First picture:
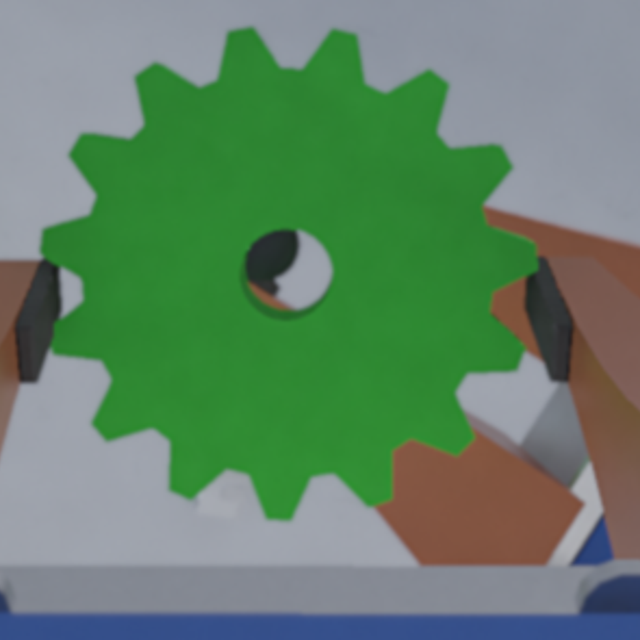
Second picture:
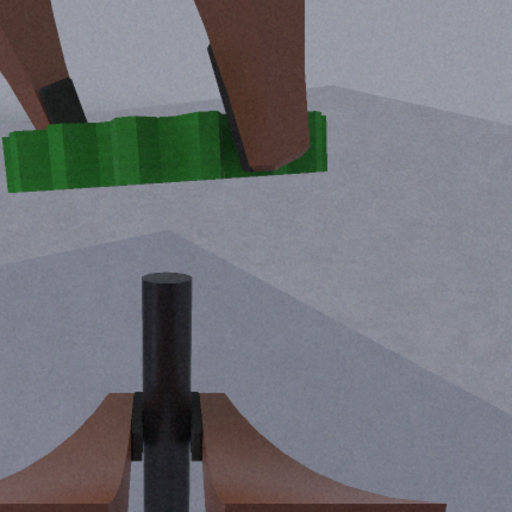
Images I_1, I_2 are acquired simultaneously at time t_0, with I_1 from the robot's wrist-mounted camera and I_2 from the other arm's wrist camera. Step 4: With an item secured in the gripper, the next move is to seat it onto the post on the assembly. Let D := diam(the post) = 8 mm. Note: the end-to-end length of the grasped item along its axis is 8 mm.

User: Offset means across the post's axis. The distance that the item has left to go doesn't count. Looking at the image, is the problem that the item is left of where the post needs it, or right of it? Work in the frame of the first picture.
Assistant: It's right of it.
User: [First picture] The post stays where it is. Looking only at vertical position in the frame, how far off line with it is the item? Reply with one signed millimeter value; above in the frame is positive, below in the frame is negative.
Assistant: -0.9 mm
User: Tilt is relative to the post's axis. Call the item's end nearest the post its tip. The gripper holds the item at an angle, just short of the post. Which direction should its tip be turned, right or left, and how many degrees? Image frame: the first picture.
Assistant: Left, 7 degrees
